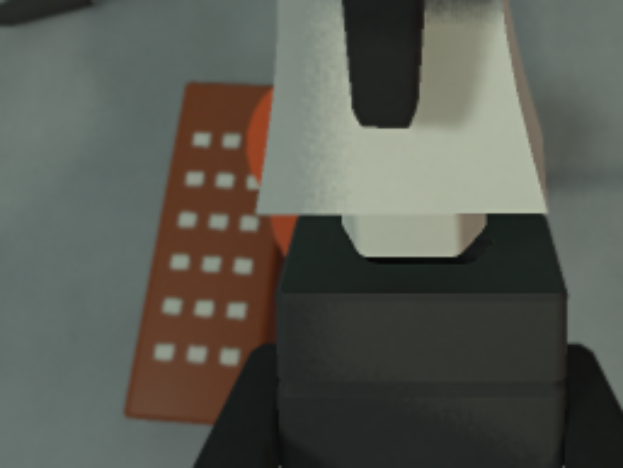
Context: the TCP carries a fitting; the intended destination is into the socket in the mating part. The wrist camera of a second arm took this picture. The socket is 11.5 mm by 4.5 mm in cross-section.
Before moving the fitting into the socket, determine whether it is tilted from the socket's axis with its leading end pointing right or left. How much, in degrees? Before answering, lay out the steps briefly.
Leading end at [412, 241]
10 mm back along its center line: [404, 121]
If it were straight, that would be at [412, 115]
The difference has a component of 7.5 px left
At about 13.4 px/mm, that's 7.5 / 13.4 = 0.6 mm
Its rear end leans asin(0.6 / 10) = 3° that way, so its leading end points right
Answer: Right, 3 deg
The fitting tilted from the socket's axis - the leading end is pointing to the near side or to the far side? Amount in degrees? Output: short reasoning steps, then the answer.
If it were straight, the fitting would be seen about 64° from end-on
It's seen about 58° from end-on
Its rear end leans 64 - 58 = 6° to the near side, so its leading end points to the far side
Answer: Far side, 6 deg
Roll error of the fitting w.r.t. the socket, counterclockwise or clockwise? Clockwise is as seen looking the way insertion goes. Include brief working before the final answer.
Across its leading end, its midline runs from [343, 241] to [481, 241]
Matched to the socket, that would run from [343, 244] to [481, 237]
So it's rolled about 5° clockwise
Answer: Clockwise
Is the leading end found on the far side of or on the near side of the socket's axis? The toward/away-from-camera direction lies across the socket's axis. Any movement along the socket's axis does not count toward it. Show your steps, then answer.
Leading end at [412, 241], socket at [421, 248]
Gap along the axis ≈ 3.1 mm
Pushed straight in, it lands at [412, 278]
Its miss has a component of 30.1 px to the near side
Scale that way ≈ 6.12 px/mm
Offset = 30.1 / 6.12 = 4.9 mm
Answer: Near side
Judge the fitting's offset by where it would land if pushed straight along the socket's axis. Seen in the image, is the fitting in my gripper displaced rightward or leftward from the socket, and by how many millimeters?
Leftward, 0.8 mm
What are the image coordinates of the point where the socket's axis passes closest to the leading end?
[421, 213]
